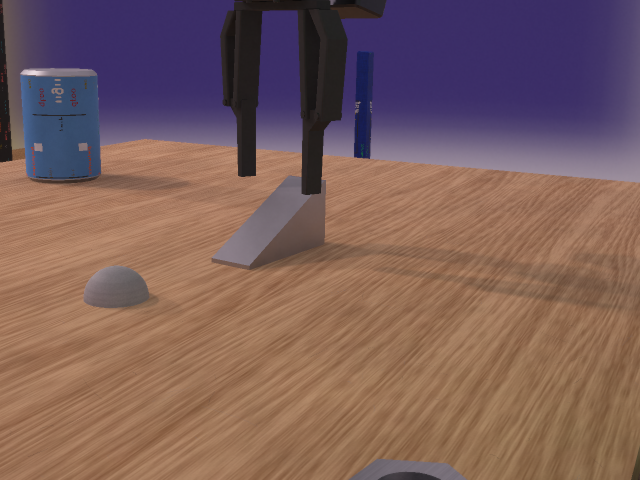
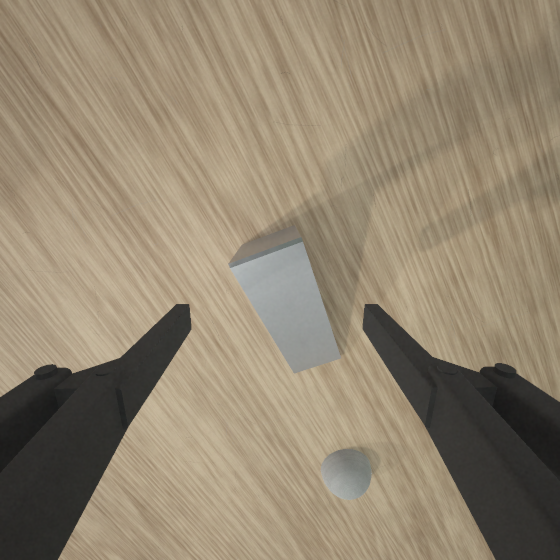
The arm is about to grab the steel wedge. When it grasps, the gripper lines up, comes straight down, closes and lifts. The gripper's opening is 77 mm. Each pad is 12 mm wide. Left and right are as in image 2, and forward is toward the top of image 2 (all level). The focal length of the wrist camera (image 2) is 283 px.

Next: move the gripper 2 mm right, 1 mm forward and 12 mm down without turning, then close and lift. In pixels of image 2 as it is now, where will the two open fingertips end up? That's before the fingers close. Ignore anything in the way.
(201, 305) and (359, 305)

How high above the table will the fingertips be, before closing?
34 mm

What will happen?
It slips out of the fingers as they lift.

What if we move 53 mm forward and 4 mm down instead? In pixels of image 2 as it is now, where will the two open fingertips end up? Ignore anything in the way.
(182, 192) and (371, 192)

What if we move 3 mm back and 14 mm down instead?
(199, 311) and (354, 311)
